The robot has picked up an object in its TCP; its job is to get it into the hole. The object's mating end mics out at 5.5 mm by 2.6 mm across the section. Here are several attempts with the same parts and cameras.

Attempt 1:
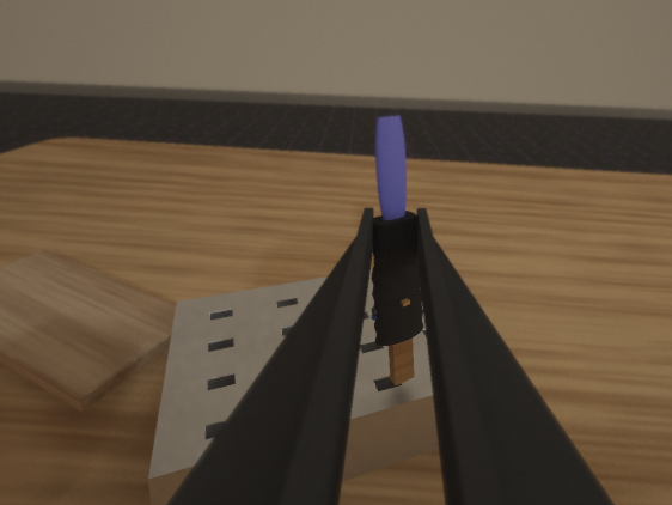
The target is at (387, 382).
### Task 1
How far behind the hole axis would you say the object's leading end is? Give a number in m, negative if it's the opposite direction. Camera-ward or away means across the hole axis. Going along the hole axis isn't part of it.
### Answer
-0.0008
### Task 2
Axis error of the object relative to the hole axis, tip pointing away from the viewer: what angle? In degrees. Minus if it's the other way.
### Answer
-4
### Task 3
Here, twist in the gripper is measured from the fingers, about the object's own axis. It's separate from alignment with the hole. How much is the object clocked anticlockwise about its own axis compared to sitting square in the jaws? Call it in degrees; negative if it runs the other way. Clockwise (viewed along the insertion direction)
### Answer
30

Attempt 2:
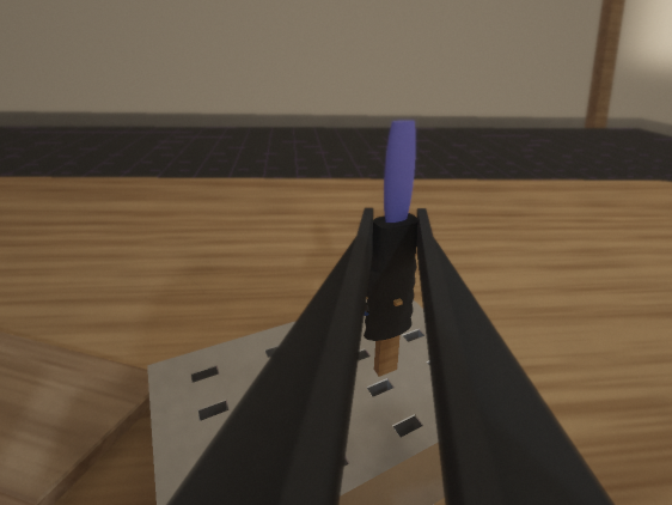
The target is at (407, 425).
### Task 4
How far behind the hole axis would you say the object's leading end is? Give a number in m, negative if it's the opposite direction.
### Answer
0.0092
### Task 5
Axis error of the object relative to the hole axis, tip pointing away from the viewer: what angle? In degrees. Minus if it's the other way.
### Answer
3
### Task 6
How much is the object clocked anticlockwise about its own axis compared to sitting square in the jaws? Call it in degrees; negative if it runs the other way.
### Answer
30
